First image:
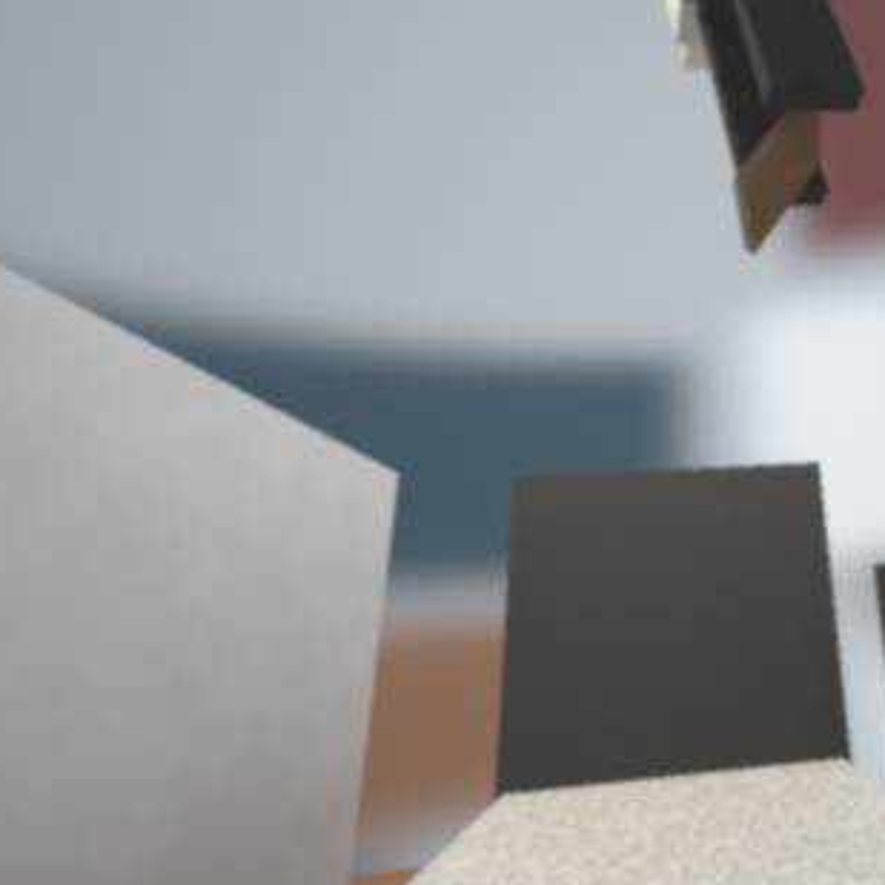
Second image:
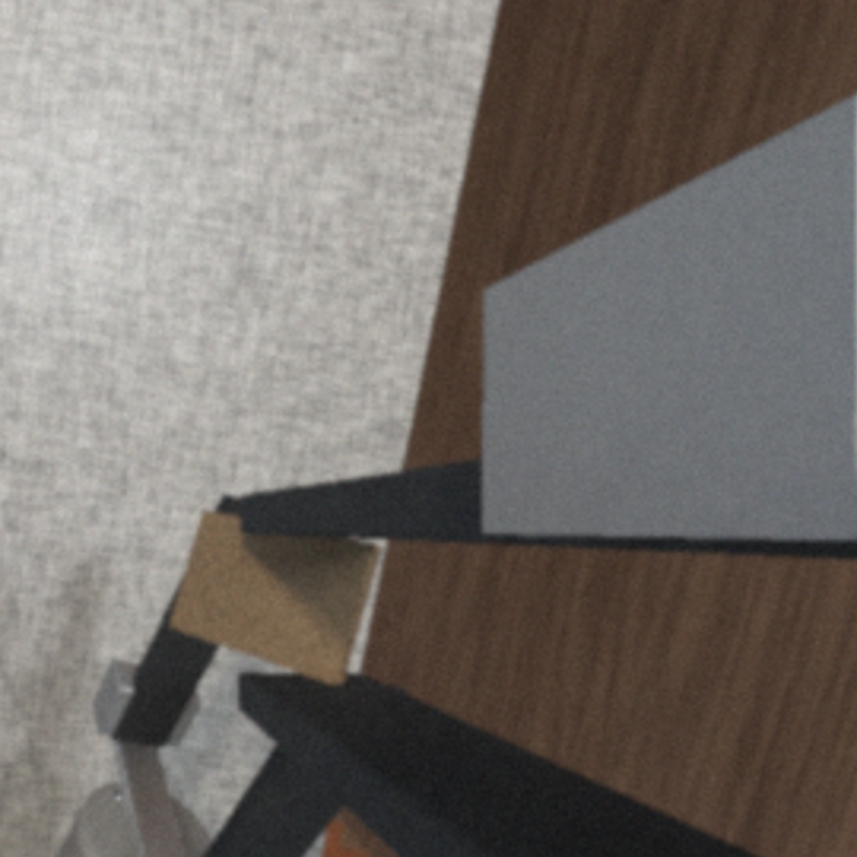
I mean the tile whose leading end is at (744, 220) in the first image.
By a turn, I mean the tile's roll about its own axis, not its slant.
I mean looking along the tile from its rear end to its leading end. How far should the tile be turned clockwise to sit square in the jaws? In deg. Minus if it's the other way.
-13
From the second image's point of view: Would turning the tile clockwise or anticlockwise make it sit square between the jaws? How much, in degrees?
13 degrees anticlockwise
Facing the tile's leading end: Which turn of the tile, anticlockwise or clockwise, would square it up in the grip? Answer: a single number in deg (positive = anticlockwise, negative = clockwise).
-13
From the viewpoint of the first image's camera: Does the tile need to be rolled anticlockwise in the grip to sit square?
No
